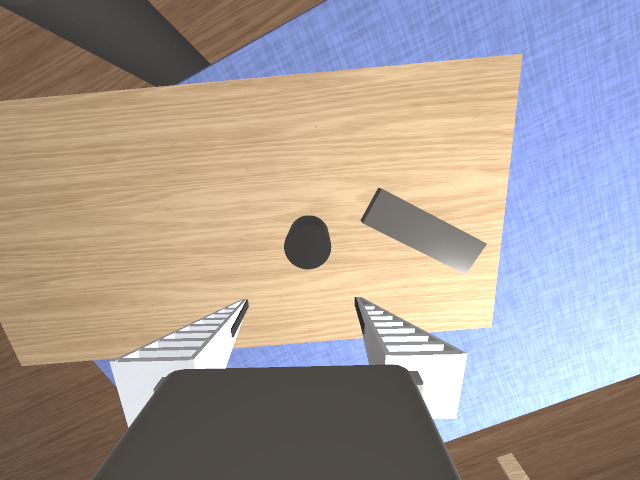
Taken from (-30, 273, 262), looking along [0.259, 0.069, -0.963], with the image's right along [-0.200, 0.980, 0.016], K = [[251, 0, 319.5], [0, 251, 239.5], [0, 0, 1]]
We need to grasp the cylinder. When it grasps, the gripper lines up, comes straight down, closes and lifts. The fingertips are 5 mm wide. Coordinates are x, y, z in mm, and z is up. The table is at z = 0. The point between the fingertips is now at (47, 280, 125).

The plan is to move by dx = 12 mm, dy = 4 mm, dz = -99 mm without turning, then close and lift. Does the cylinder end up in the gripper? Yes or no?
No

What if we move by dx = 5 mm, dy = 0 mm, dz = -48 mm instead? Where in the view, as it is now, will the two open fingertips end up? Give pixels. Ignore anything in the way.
(263, 277) and (343, 275)

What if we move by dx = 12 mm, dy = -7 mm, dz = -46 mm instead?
(253, 285) and (334, 284)
